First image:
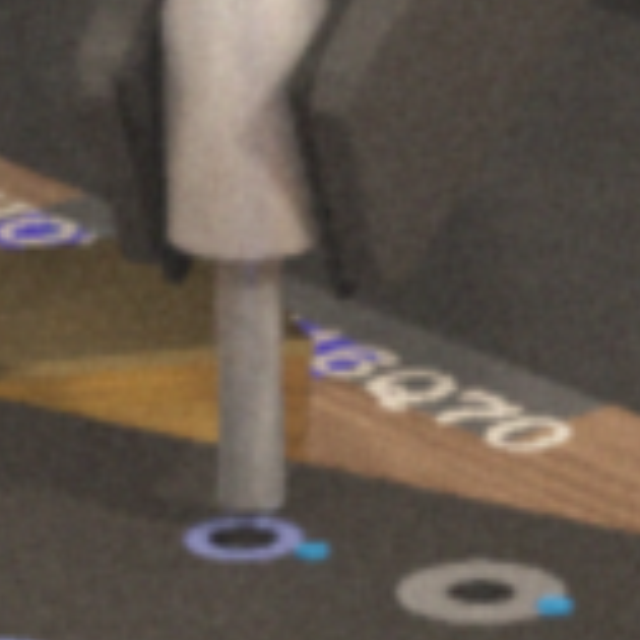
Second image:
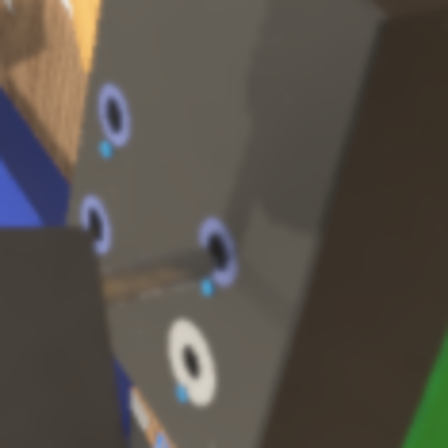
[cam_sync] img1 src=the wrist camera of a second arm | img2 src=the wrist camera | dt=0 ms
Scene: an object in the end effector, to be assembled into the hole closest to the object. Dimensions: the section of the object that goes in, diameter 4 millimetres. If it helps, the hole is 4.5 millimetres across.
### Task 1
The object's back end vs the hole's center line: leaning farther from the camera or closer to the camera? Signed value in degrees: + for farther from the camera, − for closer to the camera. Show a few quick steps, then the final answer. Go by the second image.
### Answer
If it were straight, the object would be seen about 62° from end-on
It's seen about 64° from end-on
Its back end leans 64 - 62 = 2° farther from the camera, so its tip points closer to the camera
So: 2

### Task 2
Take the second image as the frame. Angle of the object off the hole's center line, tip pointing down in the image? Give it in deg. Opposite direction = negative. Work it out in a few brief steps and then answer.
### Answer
Tip at (209, 261)
10 mm back along its center line: (124, 282)
If it were straight, that would be at (126, 282)
The difference has a component of 0.0 px up in the image
At about 9.66 px/mm, that's 0.0 / 9.66 = 0.0 mm
Its back end leans asin(0.0 / 10) = 0° that way
So: 0
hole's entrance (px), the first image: (243, 538)
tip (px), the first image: (251, 508)
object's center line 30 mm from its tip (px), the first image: (246, 40)
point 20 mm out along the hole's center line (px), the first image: (237, 228)
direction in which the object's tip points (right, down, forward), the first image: [0.06, 0.92, 0.39]
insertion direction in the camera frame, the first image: [0.06, 0.93, 0.36]
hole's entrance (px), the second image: (218, 252)
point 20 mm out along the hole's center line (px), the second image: (49, 295)
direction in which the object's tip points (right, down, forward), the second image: [0.92, -0.22, 0.32]
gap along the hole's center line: 1.6 mm
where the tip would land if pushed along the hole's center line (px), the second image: (223, 257)
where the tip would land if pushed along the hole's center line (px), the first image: (252, 533)
